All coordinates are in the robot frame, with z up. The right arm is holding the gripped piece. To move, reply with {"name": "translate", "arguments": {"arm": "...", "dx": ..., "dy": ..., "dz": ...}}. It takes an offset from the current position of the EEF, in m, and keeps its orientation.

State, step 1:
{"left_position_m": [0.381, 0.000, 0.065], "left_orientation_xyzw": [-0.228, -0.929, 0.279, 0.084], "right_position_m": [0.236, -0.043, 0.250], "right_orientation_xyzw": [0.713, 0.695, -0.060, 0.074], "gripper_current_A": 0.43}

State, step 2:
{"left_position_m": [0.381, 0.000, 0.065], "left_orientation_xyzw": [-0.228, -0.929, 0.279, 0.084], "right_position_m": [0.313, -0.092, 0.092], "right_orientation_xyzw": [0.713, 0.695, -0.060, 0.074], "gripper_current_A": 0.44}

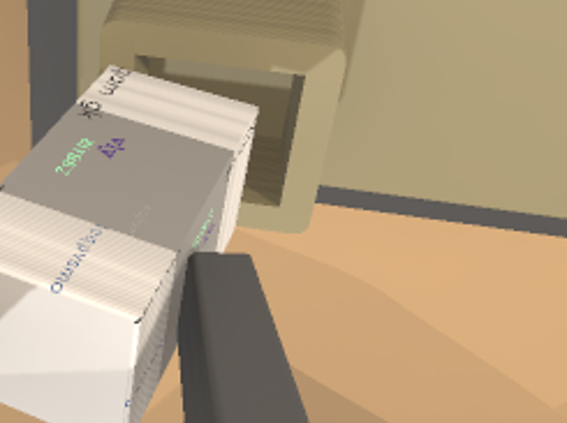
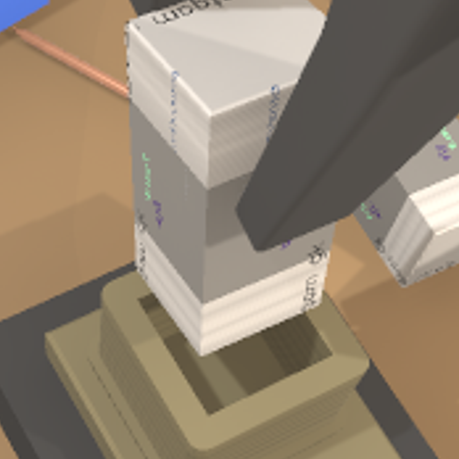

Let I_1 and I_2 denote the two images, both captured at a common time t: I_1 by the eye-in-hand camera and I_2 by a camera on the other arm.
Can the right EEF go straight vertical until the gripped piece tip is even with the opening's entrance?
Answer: {"name": "translate", "arguments": {"arm": "right", "dx": 0.000, "dy": 0.000, "dz": -0.005}}
